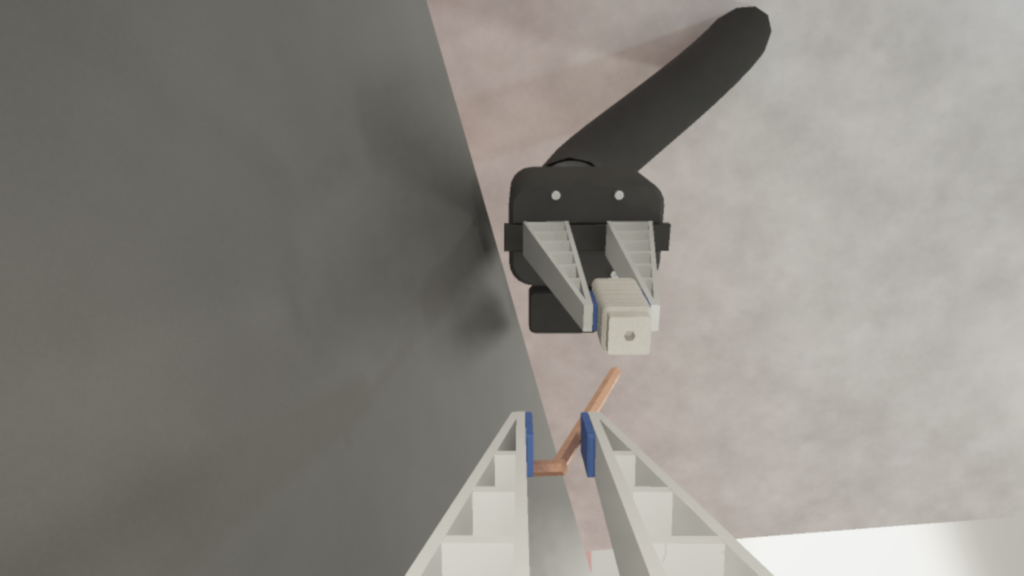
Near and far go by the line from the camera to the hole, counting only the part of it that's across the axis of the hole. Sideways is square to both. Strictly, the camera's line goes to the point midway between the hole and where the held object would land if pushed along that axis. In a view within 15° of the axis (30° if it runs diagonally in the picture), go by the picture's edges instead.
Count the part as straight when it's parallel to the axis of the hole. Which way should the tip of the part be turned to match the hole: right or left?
Left

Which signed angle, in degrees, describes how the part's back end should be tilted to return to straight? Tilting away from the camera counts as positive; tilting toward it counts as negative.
+9°

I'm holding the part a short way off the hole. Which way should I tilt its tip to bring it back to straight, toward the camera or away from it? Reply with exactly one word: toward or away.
toward

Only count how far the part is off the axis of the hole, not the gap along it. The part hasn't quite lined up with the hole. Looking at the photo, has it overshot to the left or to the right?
It has overshot to the left.

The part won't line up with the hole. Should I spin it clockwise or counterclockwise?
Spin it 18° clockwise.

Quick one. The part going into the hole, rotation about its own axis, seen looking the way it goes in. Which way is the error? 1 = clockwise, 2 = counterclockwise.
2

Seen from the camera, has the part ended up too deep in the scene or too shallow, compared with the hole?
Too deep

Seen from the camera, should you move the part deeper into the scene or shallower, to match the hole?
Shallower
